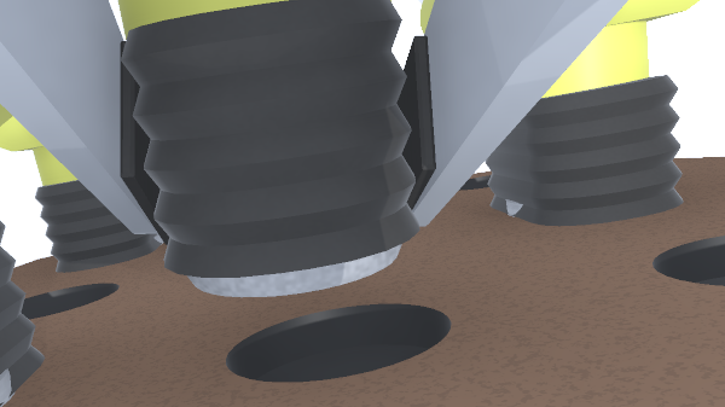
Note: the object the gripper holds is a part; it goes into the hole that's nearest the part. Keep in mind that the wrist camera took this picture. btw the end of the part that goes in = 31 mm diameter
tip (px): (295, 263)
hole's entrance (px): (336, 338)
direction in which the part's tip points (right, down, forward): [0.13, 0.93, 0.33]
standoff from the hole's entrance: 10.6 mm
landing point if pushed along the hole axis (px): (308, 332)
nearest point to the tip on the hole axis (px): (323, 264)
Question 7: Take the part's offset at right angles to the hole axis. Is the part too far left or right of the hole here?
left
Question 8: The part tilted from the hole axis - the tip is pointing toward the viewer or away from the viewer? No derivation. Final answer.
away
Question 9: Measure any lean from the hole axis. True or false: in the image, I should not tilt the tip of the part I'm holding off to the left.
True
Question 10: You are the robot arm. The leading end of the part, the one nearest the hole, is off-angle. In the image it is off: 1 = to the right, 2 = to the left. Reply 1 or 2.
2
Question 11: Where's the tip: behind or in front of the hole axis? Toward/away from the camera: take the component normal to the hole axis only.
behind
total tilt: 5°
